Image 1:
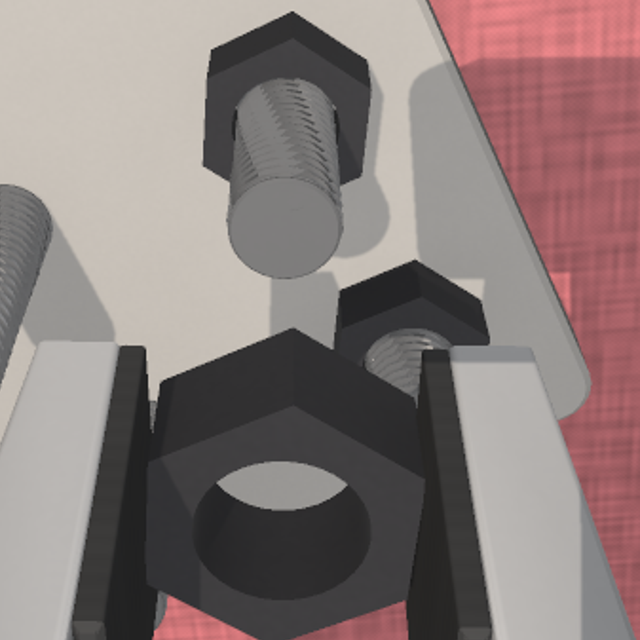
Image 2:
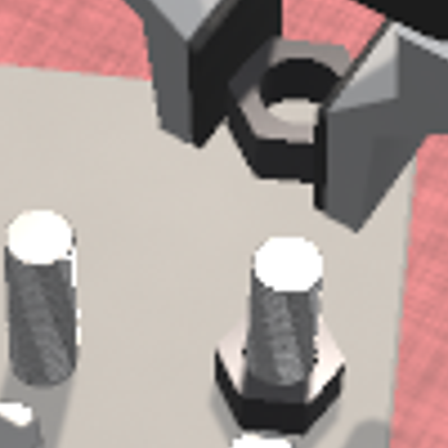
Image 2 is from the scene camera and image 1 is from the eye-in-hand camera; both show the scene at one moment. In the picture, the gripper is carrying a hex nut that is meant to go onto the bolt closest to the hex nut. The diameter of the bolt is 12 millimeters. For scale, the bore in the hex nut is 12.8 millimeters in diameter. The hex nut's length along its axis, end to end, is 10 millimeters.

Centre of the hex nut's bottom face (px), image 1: (282, 446)
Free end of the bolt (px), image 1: (284, 230)
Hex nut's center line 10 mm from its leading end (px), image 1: (281, 531)
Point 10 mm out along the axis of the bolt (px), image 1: (284, 280)
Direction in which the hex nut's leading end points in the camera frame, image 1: [0.03, -0.51, 0.86]
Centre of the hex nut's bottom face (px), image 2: (297, 132)
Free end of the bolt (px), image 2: (288, 264)
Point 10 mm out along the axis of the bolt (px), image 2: (291, 227)
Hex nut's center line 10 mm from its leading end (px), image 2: (301, 91)
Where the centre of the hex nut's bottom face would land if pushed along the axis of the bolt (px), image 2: (285, 266)
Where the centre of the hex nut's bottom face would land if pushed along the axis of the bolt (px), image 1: (284, 237)
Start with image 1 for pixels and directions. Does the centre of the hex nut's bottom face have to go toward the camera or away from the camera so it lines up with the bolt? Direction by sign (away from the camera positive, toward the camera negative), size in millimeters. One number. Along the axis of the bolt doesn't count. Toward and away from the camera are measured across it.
-1
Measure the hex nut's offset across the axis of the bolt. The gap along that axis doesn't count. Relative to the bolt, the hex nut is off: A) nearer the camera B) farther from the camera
B
